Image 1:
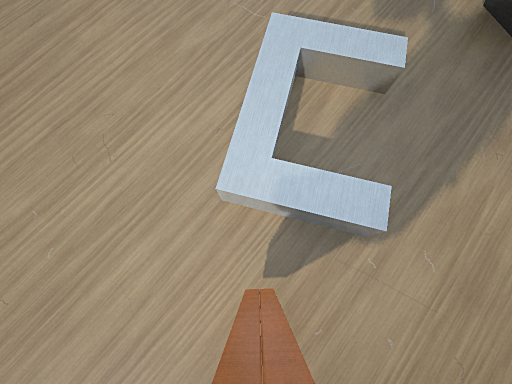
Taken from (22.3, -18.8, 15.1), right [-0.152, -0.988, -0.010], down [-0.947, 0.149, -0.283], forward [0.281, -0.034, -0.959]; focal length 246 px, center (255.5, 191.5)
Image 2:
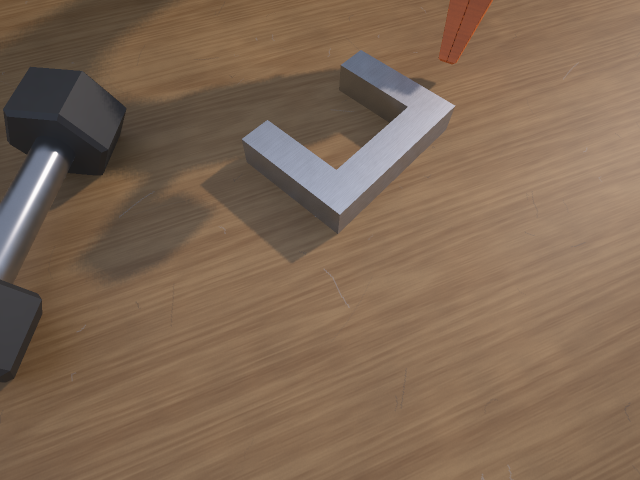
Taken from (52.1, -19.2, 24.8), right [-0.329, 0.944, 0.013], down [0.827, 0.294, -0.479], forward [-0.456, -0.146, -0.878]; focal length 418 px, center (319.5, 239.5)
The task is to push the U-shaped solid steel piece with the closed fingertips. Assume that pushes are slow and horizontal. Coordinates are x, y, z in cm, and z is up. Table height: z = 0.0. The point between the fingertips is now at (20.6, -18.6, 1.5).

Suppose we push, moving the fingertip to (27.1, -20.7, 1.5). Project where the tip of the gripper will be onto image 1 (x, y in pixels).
(276, 175)

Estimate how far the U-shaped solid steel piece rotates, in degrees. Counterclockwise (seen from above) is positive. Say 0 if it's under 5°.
0
